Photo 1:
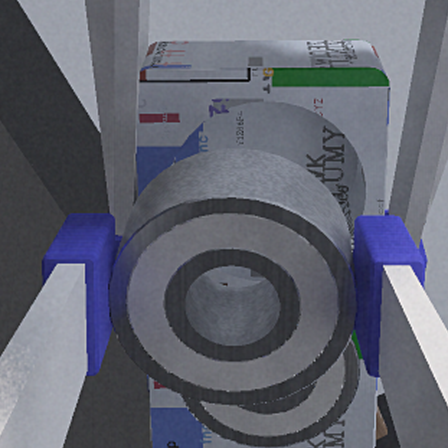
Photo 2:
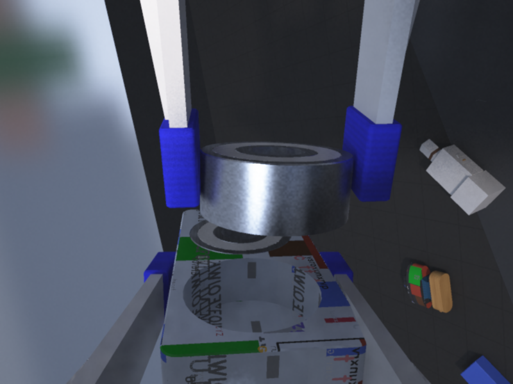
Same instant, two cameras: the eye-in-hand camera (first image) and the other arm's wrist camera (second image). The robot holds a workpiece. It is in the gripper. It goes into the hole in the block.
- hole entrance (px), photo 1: (267, 194)
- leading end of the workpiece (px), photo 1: (237, 250)
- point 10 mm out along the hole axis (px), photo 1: (267, 217)
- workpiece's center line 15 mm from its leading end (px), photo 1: (232, 301)
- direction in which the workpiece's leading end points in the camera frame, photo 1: [0.03, -0.37, 0.93]
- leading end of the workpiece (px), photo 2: (273, 210)
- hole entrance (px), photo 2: (252, 289)
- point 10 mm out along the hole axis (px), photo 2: (252, 258)
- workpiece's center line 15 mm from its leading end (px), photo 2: (276, 156)
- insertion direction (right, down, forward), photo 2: [-0.01, 0.96, 0.29]
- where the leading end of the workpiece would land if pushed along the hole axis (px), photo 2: (270, 290)
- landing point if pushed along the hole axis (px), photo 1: (240, 190)
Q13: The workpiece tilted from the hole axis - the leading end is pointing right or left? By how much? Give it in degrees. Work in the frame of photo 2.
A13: left, 1 deg
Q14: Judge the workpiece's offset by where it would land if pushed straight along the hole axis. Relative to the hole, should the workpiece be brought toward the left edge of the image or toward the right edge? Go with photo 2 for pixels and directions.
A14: It should be brought toward the left edge.
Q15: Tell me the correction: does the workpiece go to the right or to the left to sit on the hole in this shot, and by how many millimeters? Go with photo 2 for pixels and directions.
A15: To the left, 5 millimeters
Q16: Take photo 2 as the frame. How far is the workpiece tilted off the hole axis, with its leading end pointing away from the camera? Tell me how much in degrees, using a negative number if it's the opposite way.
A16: -3
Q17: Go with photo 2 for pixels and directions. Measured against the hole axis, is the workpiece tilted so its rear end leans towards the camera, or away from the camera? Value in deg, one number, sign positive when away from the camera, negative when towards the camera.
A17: 3
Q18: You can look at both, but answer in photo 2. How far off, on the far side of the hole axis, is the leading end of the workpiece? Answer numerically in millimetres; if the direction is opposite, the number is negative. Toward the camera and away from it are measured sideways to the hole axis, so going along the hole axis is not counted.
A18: 0
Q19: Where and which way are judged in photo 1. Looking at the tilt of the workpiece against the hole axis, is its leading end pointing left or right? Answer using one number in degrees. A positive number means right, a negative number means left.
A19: 1
